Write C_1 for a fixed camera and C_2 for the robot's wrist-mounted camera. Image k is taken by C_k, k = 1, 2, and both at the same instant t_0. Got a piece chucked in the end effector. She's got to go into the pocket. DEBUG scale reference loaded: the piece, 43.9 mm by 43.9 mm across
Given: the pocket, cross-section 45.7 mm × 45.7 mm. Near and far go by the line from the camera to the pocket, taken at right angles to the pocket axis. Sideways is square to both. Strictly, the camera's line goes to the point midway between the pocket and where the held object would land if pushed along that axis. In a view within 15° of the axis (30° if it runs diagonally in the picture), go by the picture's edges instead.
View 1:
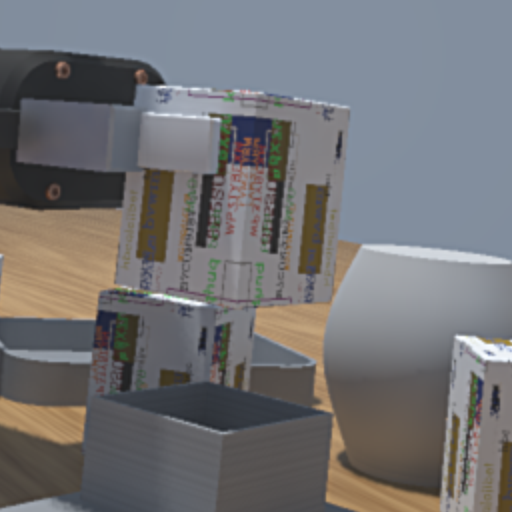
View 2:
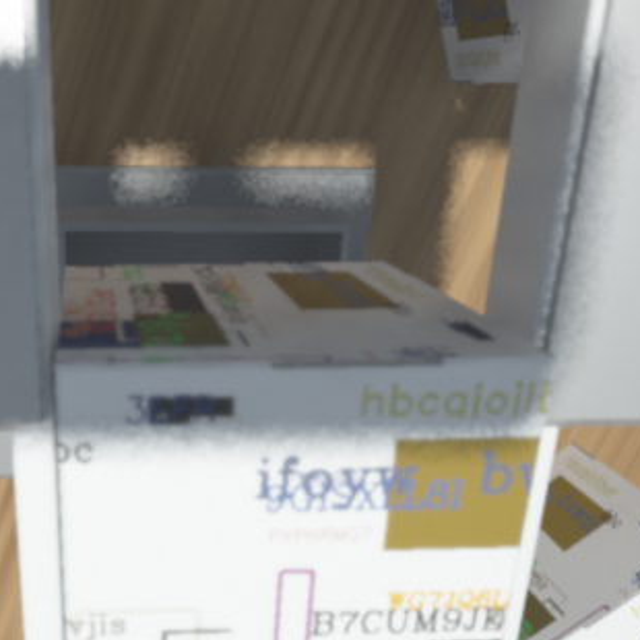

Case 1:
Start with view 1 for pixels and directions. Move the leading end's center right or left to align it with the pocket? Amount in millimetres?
0 mm
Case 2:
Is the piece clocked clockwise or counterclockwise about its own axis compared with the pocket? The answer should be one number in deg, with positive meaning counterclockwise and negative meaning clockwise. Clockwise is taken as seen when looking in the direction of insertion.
1
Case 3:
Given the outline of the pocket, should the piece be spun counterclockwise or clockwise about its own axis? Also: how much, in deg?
1 degree clockwise
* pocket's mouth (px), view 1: [214, 404]
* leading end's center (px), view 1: [224, 294]
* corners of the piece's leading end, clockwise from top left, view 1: [114, 285], [215, 281], [331, 302], [235, 309]
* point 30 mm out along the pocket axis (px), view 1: [225, 296]
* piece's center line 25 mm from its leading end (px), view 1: [233, 205]
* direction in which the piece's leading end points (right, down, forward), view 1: [-0.10, 0.99, -0.09]
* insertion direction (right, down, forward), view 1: [-0.10, 0.99, -0.09]
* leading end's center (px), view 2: [220, 420]
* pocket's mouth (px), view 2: [198, 371]
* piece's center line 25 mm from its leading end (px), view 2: [244, 479]
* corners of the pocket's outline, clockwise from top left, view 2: [64, 231], [343, 232], [316, 494], [69, 496]
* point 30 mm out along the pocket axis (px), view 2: [219, 422]
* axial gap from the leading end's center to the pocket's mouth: 31 mm
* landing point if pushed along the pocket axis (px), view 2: [199, 369]
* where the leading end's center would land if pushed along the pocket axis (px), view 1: [213, 404]
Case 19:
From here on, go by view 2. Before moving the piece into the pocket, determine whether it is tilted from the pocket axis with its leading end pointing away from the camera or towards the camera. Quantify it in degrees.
0 degrees
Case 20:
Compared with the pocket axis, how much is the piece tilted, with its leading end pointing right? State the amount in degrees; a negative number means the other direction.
0
